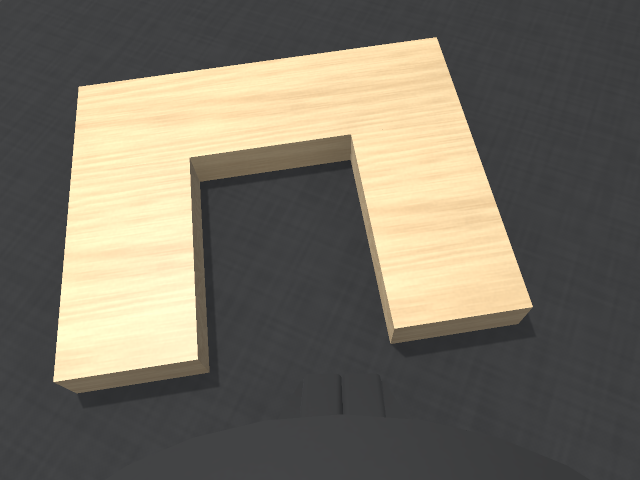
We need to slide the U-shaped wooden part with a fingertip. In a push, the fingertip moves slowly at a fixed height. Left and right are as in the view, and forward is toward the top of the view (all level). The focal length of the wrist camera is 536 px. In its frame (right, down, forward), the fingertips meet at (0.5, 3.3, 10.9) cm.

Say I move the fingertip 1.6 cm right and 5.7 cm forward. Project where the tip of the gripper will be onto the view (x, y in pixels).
(400, 170)

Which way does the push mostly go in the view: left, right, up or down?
up

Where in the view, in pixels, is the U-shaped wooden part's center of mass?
(275, 177)

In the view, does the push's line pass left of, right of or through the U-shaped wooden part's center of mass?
Right of it

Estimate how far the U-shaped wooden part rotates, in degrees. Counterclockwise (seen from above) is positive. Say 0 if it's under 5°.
25

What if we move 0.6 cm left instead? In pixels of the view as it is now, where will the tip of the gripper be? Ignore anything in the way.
(314, 403)

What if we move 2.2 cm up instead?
(343, 377)

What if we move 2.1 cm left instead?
(242, 404)
